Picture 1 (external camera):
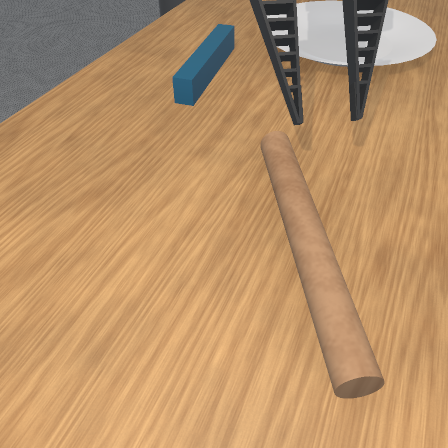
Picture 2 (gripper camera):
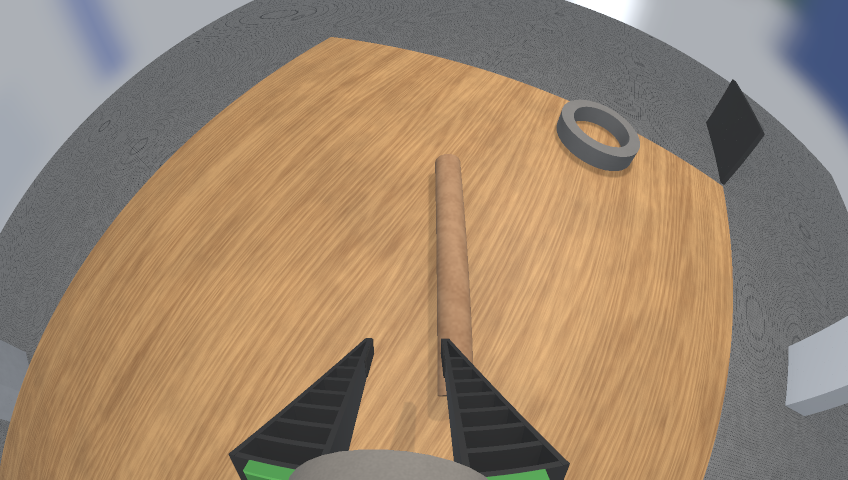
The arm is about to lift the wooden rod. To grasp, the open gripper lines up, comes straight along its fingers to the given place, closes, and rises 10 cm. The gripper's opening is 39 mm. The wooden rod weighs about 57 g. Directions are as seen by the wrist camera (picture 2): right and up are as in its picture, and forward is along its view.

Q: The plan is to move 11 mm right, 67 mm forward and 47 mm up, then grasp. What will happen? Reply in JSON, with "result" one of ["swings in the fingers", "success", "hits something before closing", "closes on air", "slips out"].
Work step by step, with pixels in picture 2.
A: Open fingertips: (400, 259) and (451, 258)
Their height above the table: 14 mm
Way in: a finger hits the wooden rod at (454, 270).
Answer: {"result": "hits something before closing"}

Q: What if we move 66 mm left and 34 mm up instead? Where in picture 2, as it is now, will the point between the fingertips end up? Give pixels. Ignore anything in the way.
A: (296, 286)

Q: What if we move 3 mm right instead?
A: (411, 346)
